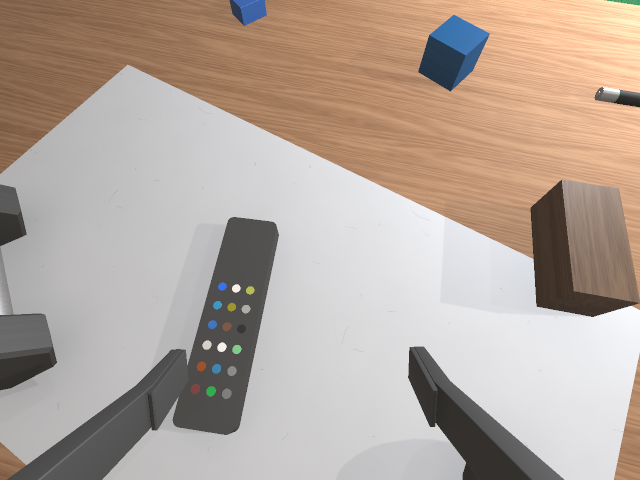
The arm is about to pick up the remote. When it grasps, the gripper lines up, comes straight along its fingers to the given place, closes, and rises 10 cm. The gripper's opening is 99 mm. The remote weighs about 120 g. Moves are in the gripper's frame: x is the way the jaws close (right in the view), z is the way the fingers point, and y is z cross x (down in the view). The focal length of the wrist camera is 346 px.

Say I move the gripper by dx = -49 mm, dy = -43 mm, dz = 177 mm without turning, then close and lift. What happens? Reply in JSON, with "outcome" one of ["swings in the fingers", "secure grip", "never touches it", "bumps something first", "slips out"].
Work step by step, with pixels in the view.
Open fingertips: [201, 220] and [308, 219]
Their height above the table: 16 mm
Way in: clear.
The fingers overlap it by 9 mm from their tips.
Width at the pads: 45 mm
Once gripped, the pads press on it about 5° from head-on.
Weight: about 120 g
Center of mass: [233, 314]
The pads can hold that.
Answer: {"outcome": "secure grip"}
